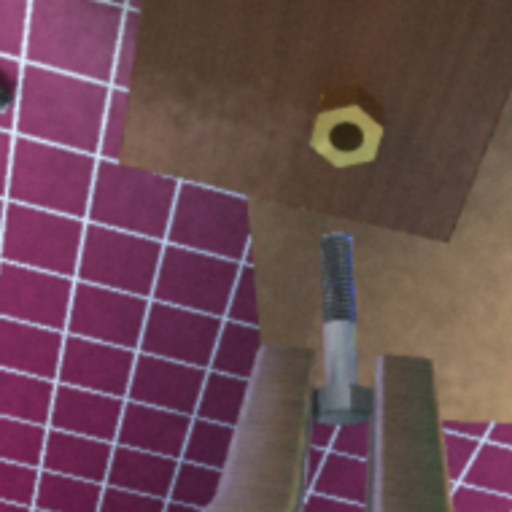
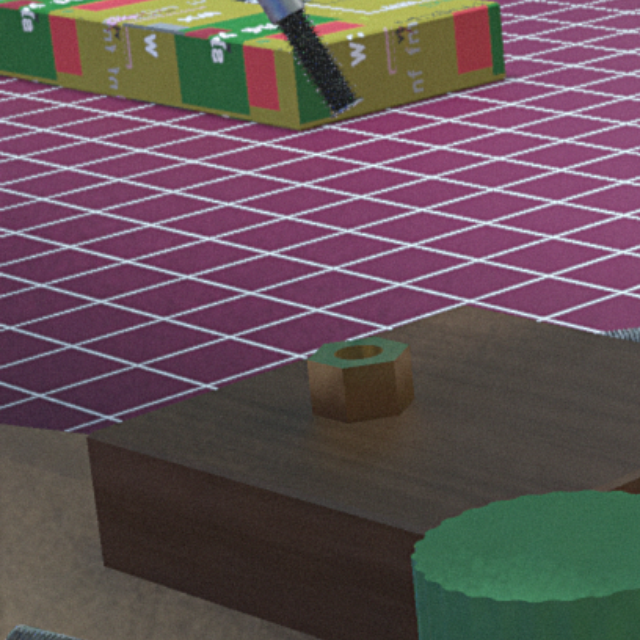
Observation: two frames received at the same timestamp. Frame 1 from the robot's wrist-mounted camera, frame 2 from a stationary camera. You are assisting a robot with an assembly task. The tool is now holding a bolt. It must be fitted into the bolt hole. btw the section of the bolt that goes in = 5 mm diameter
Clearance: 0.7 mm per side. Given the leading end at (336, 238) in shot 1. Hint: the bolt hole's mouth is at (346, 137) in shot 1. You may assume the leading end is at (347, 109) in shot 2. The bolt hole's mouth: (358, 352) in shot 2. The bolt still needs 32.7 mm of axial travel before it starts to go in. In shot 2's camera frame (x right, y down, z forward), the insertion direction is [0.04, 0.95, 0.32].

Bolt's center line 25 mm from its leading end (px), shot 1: (342, 402)
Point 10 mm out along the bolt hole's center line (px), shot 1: (343, 167)
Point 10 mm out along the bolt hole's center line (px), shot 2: (351, 279)
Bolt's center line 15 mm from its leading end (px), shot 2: (283, 7)
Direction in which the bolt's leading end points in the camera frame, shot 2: [0.51, 0.85, 0.16]
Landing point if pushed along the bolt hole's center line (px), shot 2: (371, 354)
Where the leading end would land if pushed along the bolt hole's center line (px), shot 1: (347, 126)
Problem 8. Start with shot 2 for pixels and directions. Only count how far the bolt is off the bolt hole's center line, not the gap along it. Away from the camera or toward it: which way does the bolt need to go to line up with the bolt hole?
away
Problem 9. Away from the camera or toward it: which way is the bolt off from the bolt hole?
toward
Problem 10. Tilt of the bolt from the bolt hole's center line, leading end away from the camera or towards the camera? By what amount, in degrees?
Towards, 13°
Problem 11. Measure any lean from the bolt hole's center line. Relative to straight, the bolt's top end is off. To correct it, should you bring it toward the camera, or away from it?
toward
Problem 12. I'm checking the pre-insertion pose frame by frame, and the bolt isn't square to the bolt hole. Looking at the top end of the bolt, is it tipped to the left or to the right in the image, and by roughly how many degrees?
To the left, about 26°
